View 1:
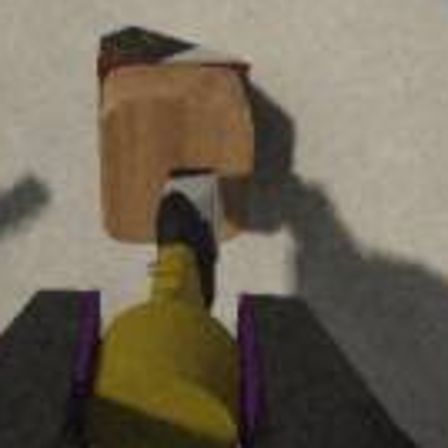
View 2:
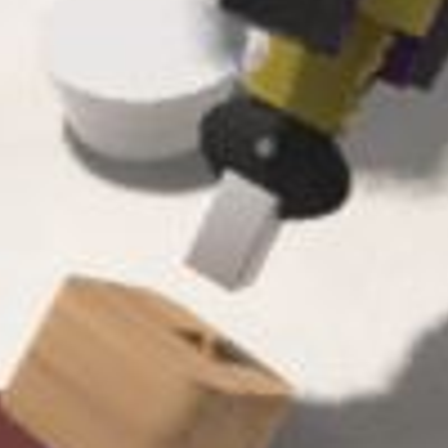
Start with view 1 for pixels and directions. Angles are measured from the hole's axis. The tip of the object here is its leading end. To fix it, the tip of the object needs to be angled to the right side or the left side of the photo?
It needs to be angled to the left side.

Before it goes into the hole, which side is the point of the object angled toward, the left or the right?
It's angled toward the right.

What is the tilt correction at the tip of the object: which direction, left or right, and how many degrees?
Left, 7.6°

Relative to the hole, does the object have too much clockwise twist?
No.

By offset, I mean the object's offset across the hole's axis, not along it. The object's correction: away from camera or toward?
Away from the camera.

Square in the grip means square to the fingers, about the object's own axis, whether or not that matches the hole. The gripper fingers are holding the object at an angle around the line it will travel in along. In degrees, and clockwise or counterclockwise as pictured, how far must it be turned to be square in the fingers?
13.4 degrees, clockwise
